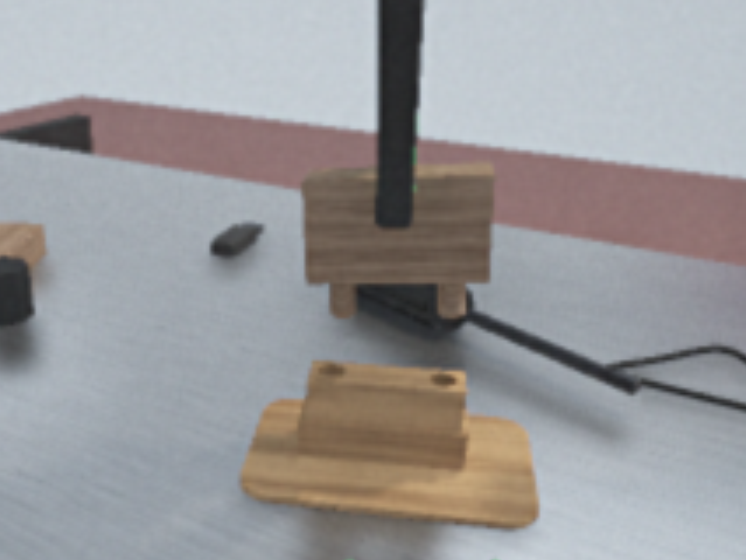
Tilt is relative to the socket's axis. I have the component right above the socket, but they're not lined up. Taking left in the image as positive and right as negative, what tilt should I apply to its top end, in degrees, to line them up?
-4°
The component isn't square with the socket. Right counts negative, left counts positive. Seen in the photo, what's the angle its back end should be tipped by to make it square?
-4°
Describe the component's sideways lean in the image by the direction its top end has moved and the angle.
Left, 4°
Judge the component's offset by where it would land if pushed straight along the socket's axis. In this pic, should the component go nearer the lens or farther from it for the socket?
Nearer
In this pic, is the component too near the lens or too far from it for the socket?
Too far
